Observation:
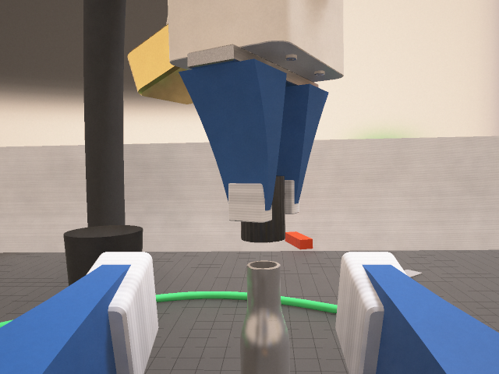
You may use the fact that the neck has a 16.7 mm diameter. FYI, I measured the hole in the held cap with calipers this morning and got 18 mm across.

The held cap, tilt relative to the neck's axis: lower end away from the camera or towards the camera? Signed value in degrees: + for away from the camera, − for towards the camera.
0

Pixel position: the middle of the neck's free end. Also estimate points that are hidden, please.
(263, 264)

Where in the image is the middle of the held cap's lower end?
(263, 238)

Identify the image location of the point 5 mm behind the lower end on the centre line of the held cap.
(263, 228)

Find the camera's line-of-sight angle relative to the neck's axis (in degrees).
76°

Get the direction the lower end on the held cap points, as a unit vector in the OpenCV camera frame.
[0.02, 1.00, 0.06]

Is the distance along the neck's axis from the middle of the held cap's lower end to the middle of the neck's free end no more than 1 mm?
no

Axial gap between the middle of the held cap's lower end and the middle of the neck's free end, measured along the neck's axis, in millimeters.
13 mm

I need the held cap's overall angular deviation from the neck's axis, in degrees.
0°
